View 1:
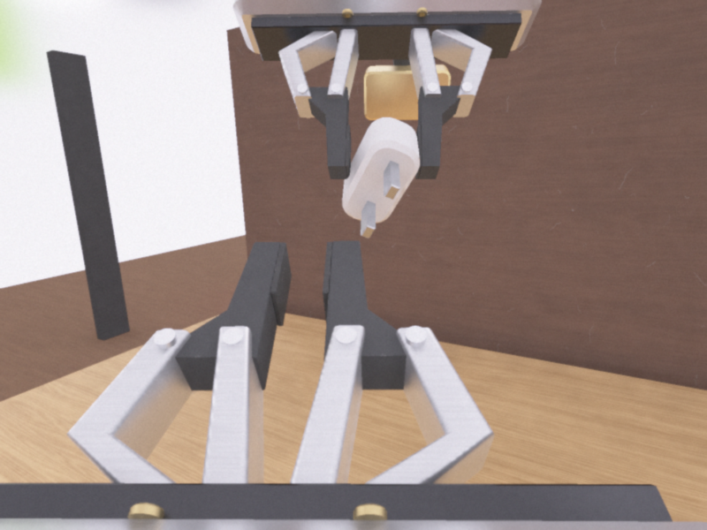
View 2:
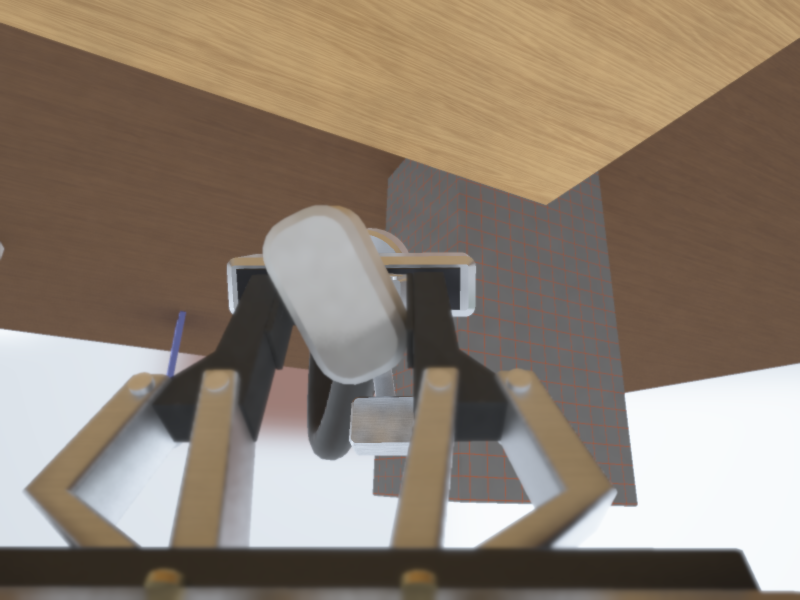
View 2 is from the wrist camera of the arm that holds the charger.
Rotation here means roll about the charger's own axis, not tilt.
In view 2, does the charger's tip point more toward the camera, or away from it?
away
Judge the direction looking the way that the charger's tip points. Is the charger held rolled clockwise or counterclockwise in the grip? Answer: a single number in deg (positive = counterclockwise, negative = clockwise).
25
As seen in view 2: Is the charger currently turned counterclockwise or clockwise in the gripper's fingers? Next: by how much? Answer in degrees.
counterclockwise, 25°
